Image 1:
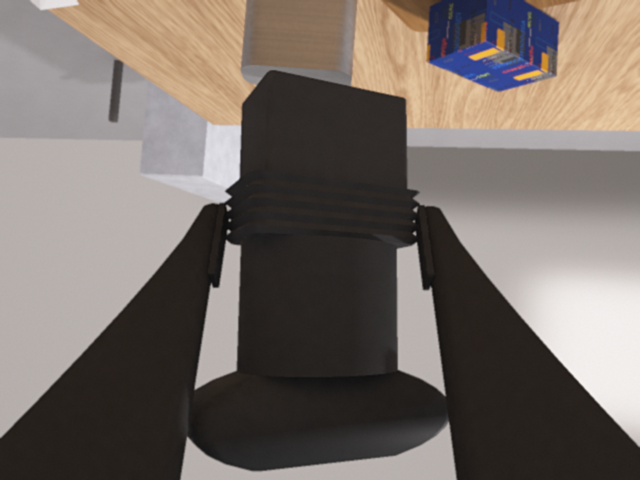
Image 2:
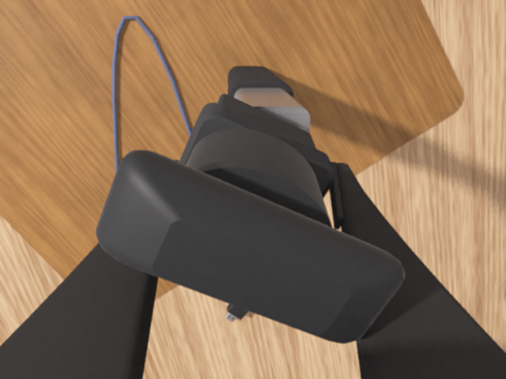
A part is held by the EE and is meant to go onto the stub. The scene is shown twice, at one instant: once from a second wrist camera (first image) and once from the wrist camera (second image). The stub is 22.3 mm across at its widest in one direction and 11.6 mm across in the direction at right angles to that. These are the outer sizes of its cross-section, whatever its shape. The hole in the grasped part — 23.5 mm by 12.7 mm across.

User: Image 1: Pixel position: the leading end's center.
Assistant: (323, 101)
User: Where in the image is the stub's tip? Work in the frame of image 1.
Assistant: (296, 78)
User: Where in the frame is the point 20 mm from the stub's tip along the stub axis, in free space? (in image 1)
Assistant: (289, 175)
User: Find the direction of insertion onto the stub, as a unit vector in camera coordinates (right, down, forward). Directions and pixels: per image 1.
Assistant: [0.07, -1.00, 0.06]
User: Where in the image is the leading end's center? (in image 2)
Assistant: (254, 140)
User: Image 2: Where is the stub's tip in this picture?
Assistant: (273, 126)
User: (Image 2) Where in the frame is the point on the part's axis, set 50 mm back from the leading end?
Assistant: (253, 224)
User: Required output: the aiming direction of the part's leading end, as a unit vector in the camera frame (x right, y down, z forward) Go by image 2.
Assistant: [0.01, -0.41, 0.91]
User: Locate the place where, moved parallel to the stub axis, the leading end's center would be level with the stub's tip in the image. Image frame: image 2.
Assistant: (253, 136)
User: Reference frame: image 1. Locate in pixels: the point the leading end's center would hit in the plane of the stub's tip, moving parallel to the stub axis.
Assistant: (324, 74)
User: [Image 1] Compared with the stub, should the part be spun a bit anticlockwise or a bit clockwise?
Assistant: anticlockwise
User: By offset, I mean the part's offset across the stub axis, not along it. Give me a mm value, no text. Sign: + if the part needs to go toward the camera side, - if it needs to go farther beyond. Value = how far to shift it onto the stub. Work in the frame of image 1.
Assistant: -3.5
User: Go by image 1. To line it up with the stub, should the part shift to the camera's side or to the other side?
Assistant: the other side
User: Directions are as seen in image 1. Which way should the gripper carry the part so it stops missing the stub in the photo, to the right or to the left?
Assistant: It should carry it to the left.
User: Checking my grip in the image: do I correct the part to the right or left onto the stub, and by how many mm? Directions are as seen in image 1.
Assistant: Left, 5.6 mm
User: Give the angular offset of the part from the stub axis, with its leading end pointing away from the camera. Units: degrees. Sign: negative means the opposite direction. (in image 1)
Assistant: +5
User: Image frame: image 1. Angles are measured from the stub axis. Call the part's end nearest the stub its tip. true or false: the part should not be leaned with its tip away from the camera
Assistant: true
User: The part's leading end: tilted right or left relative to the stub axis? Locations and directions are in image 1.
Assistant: Left
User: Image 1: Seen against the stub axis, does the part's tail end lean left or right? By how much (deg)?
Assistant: Right, 3 deg
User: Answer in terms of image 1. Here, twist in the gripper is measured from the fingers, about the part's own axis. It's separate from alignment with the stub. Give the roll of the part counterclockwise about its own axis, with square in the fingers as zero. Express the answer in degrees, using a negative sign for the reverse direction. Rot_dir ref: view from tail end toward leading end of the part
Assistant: -25
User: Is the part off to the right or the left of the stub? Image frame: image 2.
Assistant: It's off to the left.
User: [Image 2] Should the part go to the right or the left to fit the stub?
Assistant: It should go to the right.
